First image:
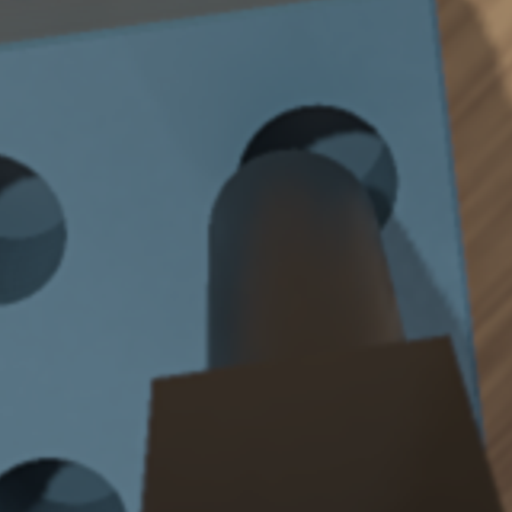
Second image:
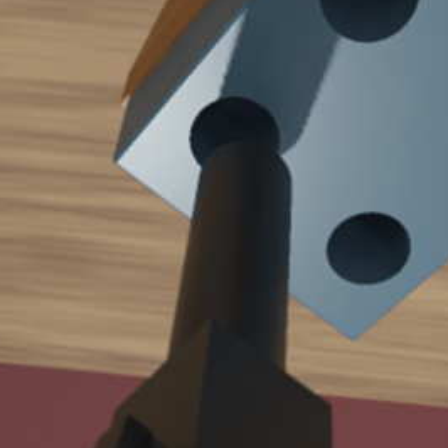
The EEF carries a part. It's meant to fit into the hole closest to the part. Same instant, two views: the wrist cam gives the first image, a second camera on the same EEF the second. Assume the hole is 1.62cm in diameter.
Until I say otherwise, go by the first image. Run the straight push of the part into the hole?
No. Shift the part 3 mm right. Then slide it straight in.
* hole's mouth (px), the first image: [317, 184]
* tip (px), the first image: [293, 232]
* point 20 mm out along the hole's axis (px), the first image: [322, 250]
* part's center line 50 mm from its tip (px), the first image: [316, 444]
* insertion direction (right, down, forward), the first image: [-0.06, -0.45, 0.89]
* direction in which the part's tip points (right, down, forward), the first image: [-0.08, -0.44, 0.90]
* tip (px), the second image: [245, 184]
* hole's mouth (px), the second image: [234, 140]
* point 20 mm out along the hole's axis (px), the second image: [230, 197]
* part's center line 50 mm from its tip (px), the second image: [226, 369]
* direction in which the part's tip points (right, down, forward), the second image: [0.05, -0.67, 0.74]
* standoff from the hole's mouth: 13 mm
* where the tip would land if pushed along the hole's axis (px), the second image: [246, 148]
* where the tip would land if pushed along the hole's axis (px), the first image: [291, 190]

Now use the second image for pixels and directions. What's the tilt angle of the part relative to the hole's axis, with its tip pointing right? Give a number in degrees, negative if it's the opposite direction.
2

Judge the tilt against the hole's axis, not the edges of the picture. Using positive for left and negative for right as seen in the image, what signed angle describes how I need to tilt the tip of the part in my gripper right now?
2°
